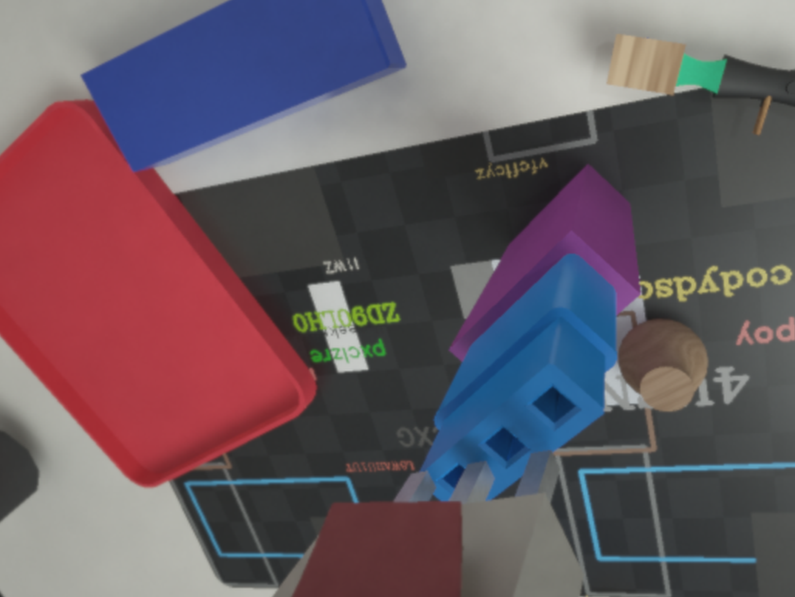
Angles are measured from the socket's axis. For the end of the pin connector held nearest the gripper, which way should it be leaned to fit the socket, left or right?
right
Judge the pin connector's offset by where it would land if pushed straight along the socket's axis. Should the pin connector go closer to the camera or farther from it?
Closer
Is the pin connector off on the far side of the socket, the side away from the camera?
Yes
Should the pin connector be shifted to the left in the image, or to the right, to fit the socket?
It should be shifted to the right.
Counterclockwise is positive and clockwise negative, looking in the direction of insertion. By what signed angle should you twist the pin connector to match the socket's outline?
+24°
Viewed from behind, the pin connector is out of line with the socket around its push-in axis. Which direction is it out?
Clockwise
